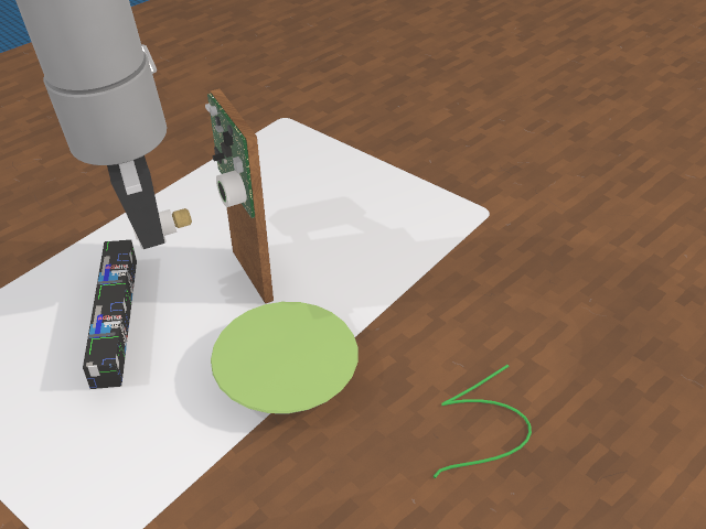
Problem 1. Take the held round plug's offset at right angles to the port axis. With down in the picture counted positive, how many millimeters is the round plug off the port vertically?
11.1 mm
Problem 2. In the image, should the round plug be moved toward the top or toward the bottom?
Top
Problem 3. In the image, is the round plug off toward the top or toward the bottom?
Bottom
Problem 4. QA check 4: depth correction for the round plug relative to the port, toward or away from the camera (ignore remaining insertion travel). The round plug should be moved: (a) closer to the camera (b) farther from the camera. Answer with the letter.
a
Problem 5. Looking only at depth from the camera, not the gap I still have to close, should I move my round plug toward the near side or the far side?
Toward the near side.
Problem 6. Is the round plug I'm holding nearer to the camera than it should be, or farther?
It's farther than it should be.
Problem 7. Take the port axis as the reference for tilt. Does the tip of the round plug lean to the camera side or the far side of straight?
It leans to the camera side, by 8.2°.
